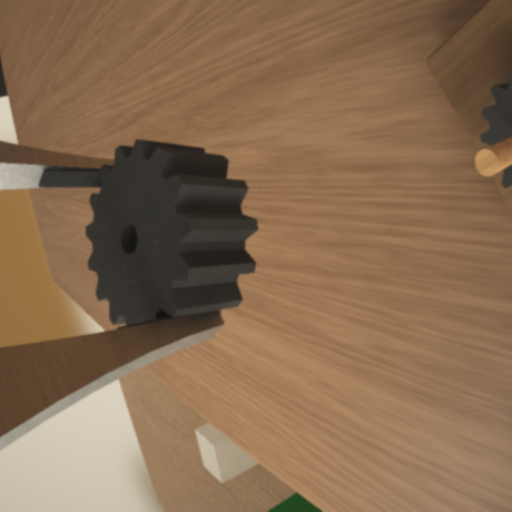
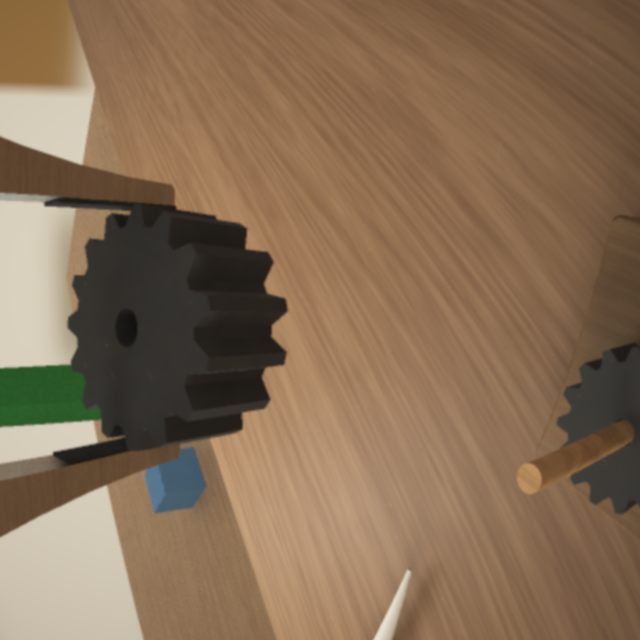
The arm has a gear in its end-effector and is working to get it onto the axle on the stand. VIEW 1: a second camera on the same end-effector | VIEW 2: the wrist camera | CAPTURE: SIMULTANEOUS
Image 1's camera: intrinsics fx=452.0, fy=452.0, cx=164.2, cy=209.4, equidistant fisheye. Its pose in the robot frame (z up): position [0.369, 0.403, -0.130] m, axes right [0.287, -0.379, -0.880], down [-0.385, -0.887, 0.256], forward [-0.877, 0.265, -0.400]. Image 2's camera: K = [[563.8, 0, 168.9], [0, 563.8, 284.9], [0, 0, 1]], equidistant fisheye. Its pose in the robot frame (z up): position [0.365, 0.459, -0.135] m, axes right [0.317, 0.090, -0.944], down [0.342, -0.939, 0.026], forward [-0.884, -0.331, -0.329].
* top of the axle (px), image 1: (486, 162)
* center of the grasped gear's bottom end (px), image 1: (191, 237)
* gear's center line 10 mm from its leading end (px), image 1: (153, 238)
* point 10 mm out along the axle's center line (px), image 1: (467, 172)
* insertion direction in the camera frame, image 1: [0.88, -0.26, 0.40]
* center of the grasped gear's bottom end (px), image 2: (202, 327)
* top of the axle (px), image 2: (529, 478)
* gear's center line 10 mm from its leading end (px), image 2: (156, 327)
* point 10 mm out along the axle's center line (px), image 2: (495, 493)
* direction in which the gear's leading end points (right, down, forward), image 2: [0.78, 0.04, 0.62]
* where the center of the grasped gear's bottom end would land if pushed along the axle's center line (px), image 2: (408, 313)
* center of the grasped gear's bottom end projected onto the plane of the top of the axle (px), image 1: (342, 186)
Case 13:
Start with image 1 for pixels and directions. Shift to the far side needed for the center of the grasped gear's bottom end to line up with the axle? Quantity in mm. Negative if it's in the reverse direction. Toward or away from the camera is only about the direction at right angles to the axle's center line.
-44
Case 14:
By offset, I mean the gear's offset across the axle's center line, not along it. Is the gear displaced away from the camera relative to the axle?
Yes
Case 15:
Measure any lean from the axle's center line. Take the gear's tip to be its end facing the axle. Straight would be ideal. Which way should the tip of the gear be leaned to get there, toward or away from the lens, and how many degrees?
Toward the lens, 15°
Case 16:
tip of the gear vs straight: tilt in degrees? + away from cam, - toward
+15°
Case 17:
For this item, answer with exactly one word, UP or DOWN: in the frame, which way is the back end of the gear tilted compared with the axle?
UP
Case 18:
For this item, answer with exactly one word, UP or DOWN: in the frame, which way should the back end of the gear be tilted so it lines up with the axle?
DOWN
